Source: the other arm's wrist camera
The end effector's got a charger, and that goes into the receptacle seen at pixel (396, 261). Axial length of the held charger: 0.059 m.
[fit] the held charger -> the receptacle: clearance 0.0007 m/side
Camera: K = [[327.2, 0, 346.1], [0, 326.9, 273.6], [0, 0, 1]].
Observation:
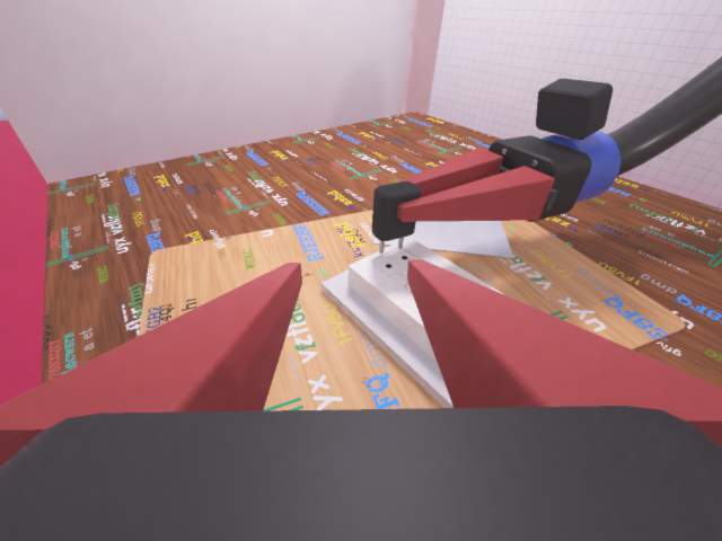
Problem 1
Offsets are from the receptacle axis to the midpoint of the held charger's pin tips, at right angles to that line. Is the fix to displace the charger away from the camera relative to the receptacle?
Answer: No

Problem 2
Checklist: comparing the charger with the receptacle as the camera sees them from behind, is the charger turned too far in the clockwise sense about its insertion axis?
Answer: Yes

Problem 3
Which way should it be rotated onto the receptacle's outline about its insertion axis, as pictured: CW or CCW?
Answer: CCW

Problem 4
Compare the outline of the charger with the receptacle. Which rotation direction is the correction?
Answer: Counterclockwise

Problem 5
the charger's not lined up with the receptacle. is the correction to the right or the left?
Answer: to the right

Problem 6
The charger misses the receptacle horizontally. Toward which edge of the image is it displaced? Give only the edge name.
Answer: left

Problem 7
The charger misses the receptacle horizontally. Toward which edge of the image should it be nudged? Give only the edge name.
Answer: right
